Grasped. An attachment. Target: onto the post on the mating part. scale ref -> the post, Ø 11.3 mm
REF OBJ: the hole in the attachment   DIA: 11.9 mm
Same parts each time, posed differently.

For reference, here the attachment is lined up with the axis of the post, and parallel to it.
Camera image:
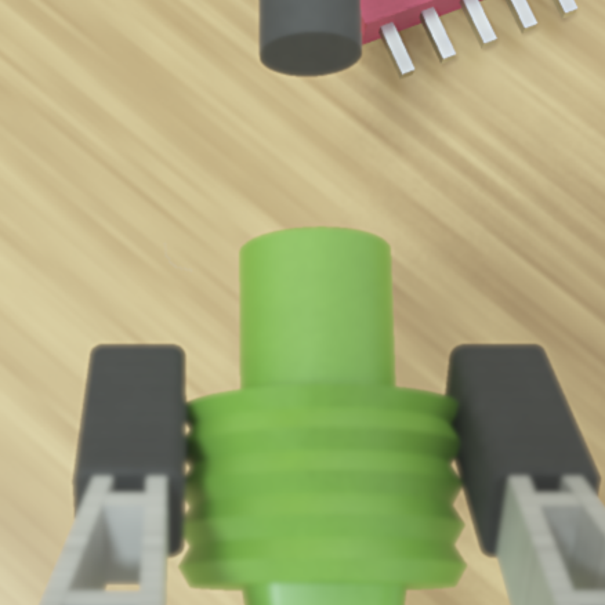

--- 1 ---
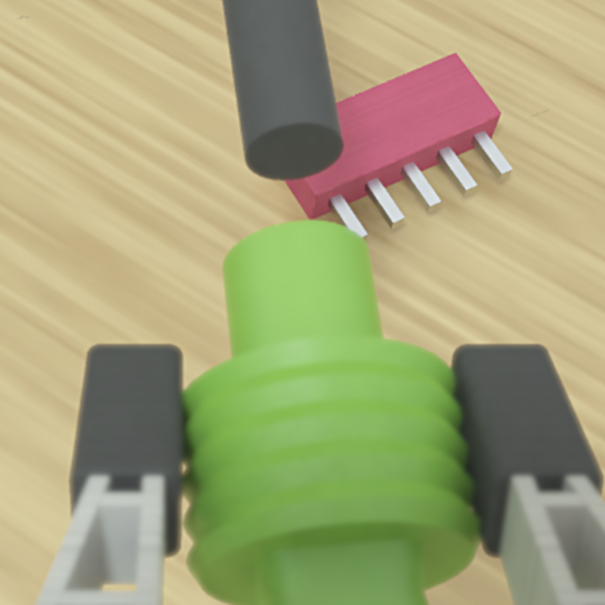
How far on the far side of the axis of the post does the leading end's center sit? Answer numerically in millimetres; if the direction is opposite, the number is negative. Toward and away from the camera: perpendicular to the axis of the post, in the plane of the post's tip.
0.6
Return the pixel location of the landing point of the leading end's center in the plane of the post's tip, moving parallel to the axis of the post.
(279, 158)
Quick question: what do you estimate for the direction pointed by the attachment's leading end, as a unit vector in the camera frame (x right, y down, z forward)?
[-0.08, -0.88, 0.47]
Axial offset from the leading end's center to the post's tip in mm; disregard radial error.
13.4 mm

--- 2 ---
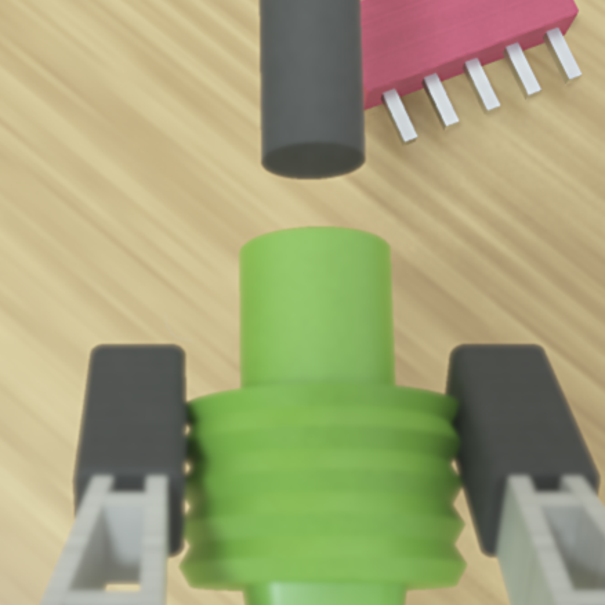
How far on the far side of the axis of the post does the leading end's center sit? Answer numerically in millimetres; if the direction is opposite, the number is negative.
-0.2
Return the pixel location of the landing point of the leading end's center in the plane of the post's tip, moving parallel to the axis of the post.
(312, 160)
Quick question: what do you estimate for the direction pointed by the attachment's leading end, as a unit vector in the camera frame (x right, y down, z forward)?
[0.00, -0.97, 0.23]
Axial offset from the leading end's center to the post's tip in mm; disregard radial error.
10.0 mm

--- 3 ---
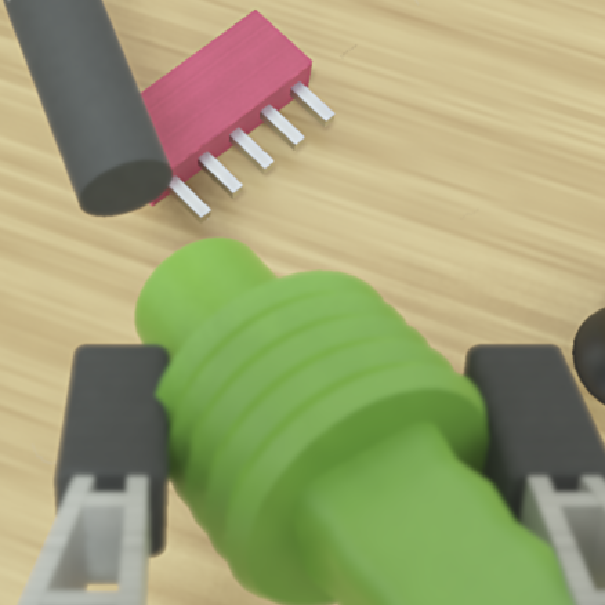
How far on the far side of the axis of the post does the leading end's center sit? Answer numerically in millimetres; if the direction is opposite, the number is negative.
3.3
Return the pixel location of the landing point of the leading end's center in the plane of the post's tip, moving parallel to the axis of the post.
(155, 192)
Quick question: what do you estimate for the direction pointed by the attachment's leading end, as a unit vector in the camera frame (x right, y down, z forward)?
[-0.46, -0.57, 0.69]
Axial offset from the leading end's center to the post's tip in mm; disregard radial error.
14.4 mm

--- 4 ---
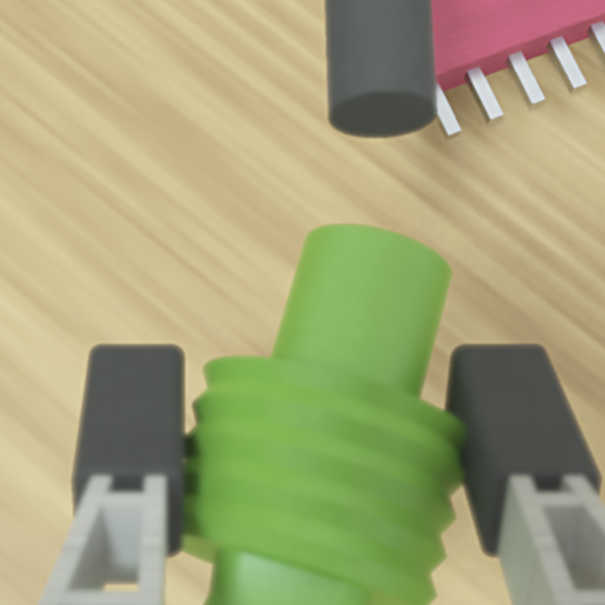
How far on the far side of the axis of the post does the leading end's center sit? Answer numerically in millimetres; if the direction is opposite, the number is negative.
7.1
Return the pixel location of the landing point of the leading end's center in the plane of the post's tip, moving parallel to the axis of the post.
(373, 144)
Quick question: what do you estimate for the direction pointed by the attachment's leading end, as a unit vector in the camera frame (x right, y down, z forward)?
[0.29, -0.92, 0.26]
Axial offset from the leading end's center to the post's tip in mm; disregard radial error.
12.9 mm

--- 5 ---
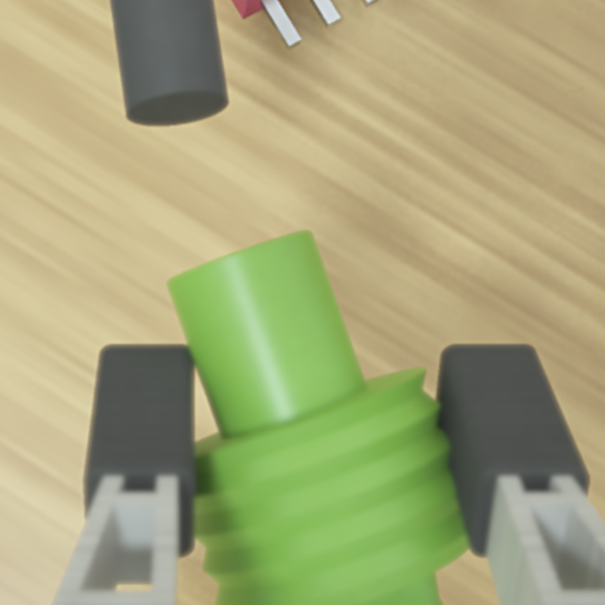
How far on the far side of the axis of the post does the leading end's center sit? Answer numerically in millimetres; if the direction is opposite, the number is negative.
-3.5
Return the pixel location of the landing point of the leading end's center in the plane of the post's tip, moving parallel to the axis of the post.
(213, 93)
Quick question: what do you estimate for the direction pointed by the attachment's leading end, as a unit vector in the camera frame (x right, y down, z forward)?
[-0.34, -0.94, 0.00]
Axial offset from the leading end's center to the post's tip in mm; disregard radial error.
17.7 mm

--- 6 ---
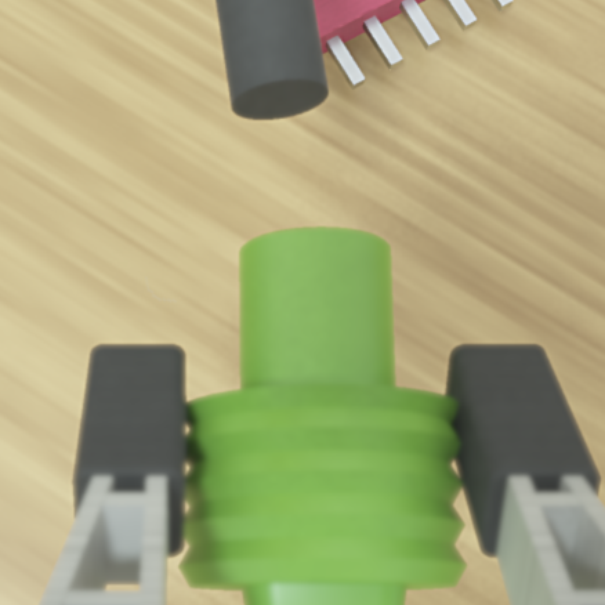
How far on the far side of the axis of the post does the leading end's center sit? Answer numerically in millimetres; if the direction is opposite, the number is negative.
-6.5
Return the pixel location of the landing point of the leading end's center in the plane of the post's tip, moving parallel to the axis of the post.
(287, 75)
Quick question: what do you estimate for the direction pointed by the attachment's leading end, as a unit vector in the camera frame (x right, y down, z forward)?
[0.00, -0.97, 0.22]
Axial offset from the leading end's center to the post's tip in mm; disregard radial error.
20.0 mm
